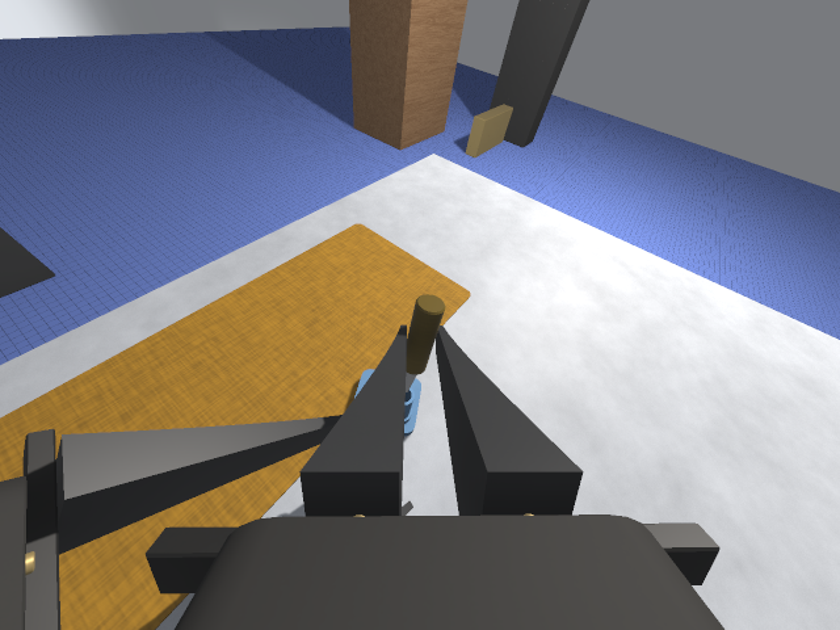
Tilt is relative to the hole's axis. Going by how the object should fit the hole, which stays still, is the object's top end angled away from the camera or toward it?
The top end is angled 9 degrees away from the camera.
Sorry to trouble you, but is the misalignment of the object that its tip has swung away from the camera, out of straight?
No
